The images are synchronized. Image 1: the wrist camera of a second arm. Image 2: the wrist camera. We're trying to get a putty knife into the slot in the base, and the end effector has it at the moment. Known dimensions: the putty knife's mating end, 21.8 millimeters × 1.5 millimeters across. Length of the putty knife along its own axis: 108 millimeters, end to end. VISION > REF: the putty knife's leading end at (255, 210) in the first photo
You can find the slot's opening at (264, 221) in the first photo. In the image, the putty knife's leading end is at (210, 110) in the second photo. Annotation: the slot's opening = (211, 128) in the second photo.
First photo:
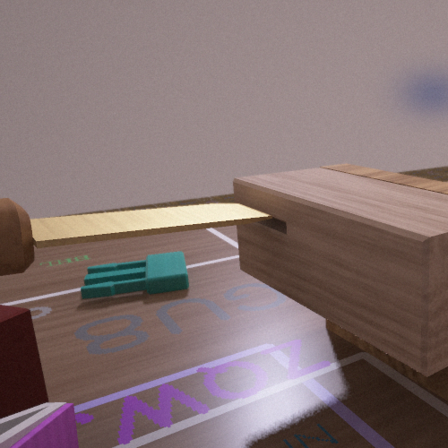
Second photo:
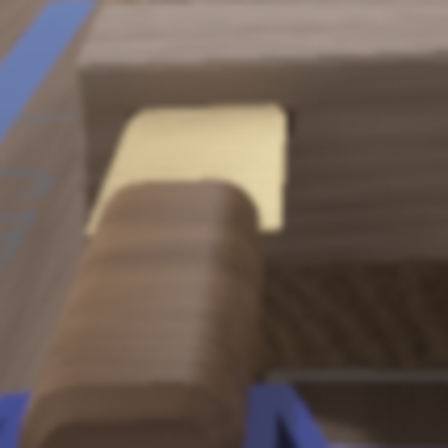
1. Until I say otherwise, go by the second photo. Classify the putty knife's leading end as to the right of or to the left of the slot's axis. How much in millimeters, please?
left, 0.8 mm

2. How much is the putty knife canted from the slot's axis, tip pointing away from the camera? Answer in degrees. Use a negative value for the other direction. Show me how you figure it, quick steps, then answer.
Tip at (210, 110)
50 mm back along its center line: (184, 231)
If it were straight, that would be at (179, 261)
The difference has a component of 30.3 px nearer to the camera
At about 8.7 px/mm, that's 30.3 / 8.7 = 3.5 mm
Its rear end leans asin(3.5 / 50) = 4° that way, so its tip points further from the camera
So: 4

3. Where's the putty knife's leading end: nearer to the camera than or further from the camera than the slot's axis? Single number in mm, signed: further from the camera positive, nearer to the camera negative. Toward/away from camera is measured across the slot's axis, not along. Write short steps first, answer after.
The second photo: tip at (210, 110), slot at (211, 128)
The first photo: tip at (255, 210), slot at (264, 221)
Let g be the gap along the axis, d the offset away from the second photo's camera, and s the offset to the right in the second photo
s ≈ -0.8 mm
In the second photo it looks -2.4 mm out along the axis: 0.34 g + 0.94 d = -2.4
In the first photo it looks 1.9 mm out along the axis: 0.9 g + 0.22 d - 0.38 s = 1.9
Solving: g = 2.6 mm, d = -3.5 mm
So: -3.5

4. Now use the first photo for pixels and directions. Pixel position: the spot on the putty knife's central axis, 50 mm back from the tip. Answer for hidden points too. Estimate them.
(40, 232)

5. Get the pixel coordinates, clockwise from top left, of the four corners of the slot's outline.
(244, 208), (284, 223), (285, 235), (245, 219)

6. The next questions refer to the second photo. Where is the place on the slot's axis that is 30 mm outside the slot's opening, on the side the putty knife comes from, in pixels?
(195, 212)

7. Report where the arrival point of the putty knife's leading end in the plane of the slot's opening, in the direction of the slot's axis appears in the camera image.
(211, 104)

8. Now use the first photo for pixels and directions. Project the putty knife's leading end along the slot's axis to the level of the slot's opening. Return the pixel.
(263, 209)

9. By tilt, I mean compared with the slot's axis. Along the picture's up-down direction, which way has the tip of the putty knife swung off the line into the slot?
Downward
